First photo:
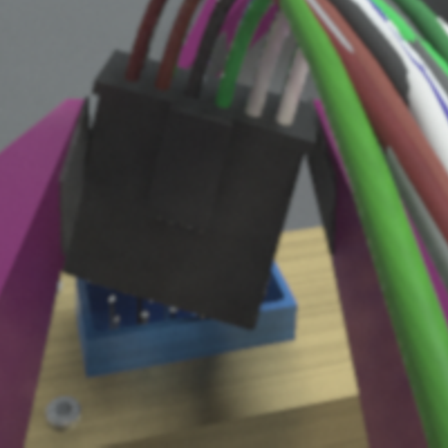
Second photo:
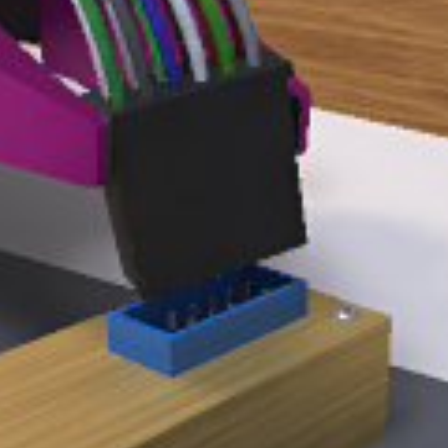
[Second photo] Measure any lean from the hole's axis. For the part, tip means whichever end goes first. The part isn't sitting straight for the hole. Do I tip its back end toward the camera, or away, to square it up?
Away
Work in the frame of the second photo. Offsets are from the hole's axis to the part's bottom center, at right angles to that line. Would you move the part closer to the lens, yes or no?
Yes
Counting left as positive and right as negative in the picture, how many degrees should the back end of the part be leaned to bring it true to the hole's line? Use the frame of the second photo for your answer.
-8°
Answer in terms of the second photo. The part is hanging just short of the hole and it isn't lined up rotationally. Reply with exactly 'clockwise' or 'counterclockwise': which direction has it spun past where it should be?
clockwise
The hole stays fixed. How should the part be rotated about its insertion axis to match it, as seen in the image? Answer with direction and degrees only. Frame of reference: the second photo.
counterclockwise 24 degrees
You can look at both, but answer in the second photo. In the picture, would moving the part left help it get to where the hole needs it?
Yes
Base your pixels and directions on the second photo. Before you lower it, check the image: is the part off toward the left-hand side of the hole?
No
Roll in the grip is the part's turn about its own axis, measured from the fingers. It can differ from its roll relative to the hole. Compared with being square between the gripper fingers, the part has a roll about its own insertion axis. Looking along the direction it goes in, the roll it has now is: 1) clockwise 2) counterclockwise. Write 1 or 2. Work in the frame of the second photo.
1
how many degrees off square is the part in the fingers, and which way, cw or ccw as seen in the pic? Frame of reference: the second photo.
9° cw
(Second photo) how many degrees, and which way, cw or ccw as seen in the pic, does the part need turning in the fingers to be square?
9° ccw
